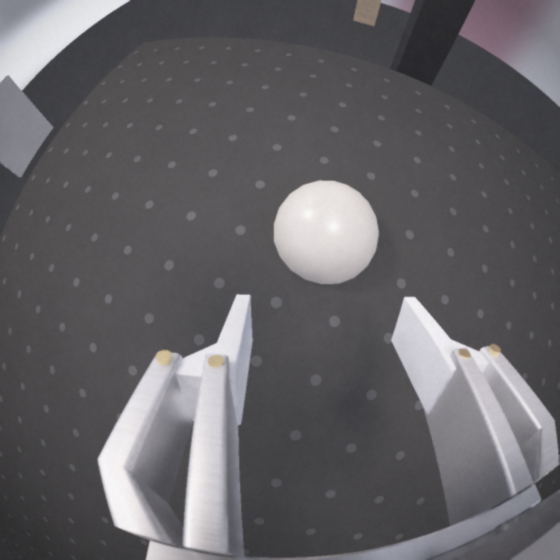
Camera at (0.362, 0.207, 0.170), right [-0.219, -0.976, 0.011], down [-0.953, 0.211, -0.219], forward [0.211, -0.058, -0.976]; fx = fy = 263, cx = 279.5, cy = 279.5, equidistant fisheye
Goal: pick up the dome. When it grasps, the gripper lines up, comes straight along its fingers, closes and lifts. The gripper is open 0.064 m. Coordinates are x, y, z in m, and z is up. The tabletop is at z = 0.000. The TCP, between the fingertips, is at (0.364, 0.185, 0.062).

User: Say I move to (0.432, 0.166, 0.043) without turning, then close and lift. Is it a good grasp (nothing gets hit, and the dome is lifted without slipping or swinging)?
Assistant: No.

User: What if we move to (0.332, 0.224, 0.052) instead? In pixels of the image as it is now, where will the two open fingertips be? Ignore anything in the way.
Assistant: (187, 402) and (326, 408)

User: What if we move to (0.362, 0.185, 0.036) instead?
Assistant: (256, 325) and (377, 325)

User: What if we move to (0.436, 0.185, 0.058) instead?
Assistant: (225, 179) and (350, 182)

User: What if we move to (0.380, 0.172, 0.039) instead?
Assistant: (274, 285) and (392, 287)

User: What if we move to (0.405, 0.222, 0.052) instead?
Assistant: (166, 253) and (294, 254)

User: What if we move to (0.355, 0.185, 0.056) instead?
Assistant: (256, 340) and (397, 339)

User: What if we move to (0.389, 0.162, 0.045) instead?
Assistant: (289, 262) and (407, 266)

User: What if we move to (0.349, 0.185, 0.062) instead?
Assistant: (258, 353) and (404, 350)
